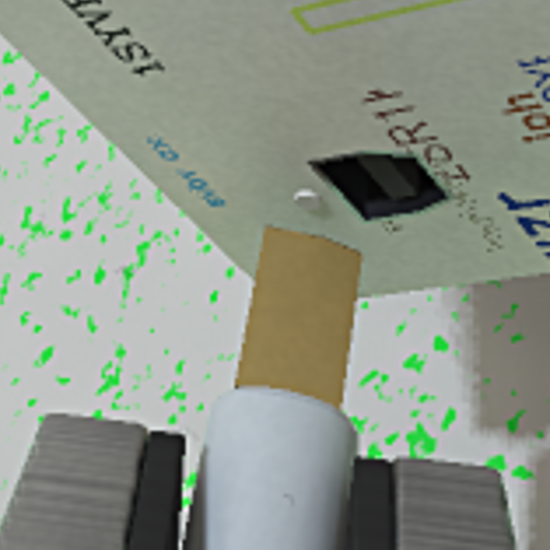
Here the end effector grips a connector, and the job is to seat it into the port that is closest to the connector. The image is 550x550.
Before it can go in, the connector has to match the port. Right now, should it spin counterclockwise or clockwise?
counterclockwise
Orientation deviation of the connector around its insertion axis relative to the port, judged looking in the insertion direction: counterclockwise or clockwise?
clockwise
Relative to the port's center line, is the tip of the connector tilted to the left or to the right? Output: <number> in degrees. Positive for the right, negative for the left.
3
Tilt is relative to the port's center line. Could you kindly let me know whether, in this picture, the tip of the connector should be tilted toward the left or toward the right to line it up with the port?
The tip should be tilted toward the left.
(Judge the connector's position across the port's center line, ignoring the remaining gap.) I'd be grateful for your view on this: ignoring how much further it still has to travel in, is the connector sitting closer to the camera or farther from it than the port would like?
farther
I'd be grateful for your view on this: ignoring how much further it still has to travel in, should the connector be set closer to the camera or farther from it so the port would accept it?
closer
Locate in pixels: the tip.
(311, 259)
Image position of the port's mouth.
(385, 184)
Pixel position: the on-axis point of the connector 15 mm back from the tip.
(277, 469)
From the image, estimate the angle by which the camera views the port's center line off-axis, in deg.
60°
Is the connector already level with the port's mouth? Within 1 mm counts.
no
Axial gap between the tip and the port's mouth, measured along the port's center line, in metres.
0.004 m
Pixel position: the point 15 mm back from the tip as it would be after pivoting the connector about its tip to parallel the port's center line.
(289, 471)
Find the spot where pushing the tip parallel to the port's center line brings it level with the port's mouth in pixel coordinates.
(317, 206)
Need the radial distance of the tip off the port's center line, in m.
0.007 m
